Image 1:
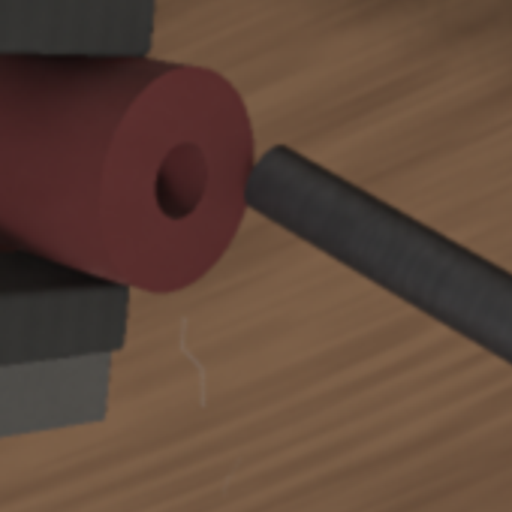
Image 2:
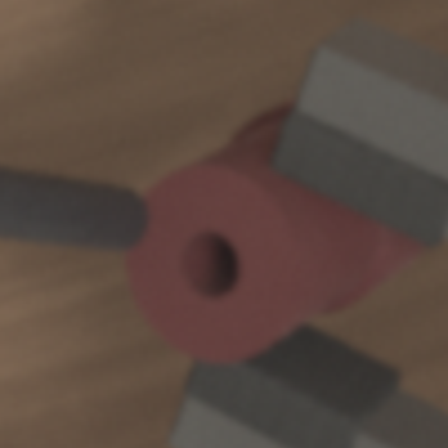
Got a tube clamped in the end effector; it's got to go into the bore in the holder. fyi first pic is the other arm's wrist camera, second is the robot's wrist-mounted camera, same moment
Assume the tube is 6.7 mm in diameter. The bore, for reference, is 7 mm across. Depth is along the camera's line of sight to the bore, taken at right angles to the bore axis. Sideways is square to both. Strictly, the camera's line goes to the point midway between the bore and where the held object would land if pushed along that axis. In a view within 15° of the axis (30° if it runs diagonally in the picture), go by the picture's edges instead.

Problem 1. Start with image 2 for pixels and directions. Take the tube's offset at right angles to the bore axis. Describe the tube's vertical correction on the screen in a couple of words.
Move it down

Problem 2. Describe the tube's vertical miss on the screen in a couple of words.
Too far up

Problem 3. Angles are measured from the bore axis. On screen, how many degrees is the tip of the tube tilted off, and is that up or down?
15°, down

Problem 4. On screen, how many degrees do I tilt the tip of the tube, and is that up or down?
15°, up

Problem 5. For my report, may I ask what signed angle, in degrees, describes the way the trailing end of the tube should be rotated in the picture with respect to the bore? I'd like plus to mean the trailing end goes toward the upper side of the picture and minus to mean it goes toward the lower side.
-15°

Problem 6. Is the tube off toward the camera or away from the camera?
away from the camera

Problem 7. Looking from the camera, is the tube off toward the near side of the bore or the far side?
Far side

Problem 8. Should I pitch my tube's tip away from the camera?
No.
